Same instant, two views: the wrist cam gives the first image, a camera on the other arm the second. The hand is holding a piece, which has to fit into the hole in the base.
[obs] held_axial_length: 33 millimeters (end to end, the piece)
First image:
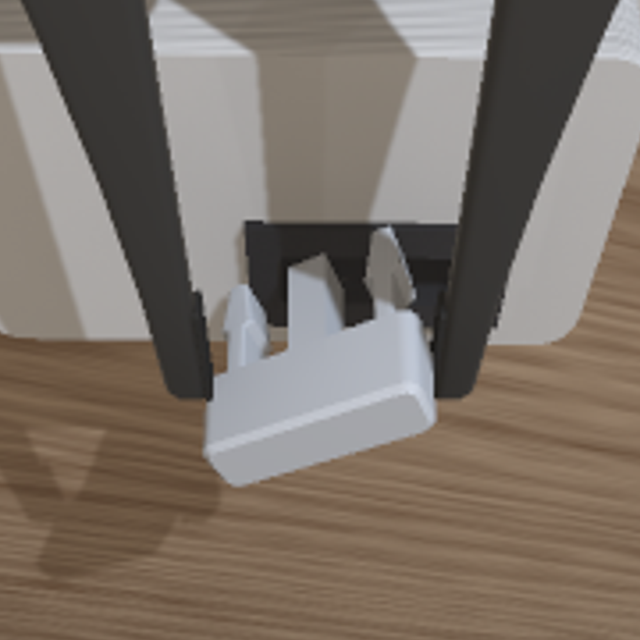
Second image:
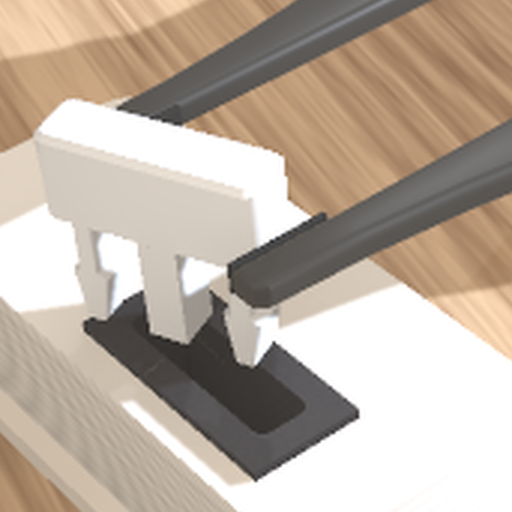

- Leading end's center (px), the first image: (316, 276)
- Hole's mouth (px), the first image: (377, 282)
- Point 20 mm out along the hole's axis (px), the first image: (378, 377)
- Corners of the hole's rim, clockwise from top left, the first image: (276, 256), (482, 259), (473, 305), (278, 303)
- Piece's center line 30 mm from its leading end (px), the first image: (316, 425)
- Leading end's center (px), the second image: (182, 325)
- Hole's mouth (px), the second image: (216, 364)
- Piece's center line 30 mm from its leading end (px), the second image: (159, 162)
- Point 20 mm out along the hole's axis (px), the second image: (202, 257)
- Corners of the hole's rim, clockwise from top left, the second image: (126, 323), (175, 296), (311, 407), (260, 438)
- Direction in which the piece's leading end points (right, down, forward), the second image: [0.04, 0.69, 0.72]
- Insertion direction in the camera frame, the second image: [0.05, 0.70, 0.72]
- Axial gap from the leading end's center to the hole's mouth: 0 mm
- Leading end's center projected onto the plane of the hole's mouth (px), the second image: (182, 326)
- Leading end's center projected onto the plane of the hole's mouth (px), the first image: (316, 275)
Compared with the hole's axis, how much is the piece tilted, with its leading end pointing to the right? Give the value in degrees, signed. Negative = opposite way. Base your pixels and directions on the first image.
-1
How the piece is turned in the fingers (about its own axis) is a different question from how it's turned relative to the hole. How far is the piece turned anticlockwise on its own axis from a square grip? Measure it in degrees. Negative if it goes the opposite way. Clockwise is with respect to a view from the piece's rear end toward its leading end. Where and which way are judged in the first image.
+24
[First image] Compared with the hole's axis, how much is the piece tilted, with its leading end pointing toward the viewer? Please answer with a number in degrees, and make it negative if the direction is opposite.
0
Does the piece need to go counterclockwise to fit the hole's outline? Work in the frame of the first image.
No
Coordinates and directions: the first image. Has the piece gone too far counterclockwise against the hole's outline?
Yes
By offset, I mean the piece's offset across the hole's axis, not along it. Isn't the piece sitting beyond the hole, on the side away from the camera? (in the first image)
No
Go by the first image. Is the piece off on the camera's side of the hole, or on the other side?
the camera's side
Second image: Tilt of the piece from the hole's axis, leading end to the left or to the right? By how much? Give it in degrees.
0°
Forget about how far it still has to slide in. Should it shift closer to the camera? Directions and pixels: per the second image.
Yes
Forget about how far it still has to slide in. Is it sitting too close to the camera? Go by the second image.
No
